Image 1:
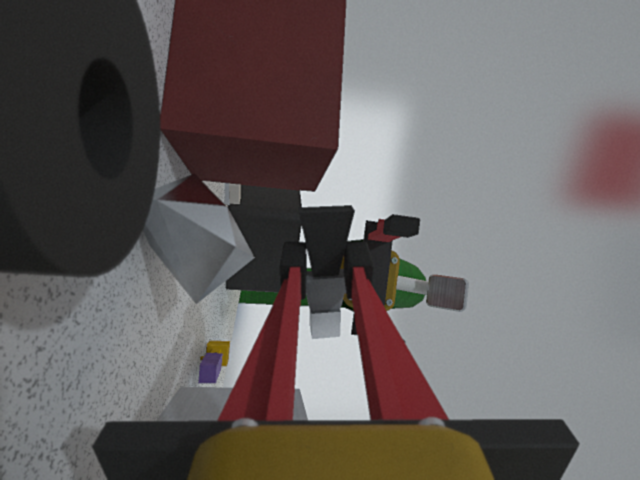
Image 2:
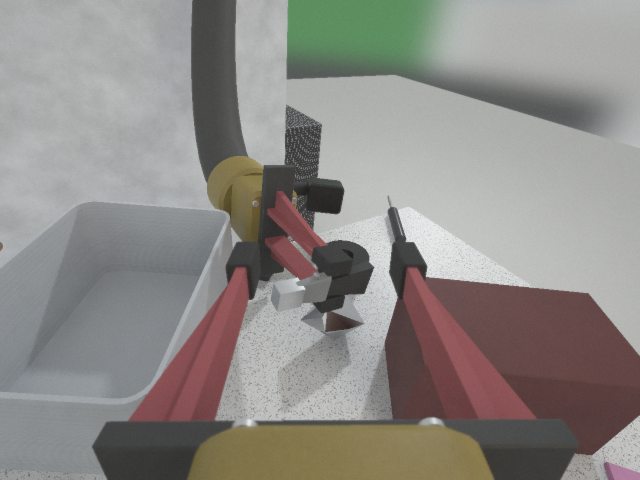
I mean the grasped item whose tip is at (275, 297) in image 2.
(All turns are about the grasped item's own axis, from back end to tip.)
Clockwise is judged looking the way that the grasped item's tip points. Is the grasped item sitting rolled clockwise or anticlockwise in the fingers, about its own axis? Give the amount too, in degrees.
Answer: anticlockwise, 7°
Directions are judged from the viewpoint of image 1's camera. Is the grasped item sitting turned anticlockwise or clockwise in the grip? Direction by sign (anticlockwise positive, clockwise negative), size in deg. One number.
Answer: 7
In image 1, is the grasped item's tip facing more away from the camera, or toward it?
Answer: away
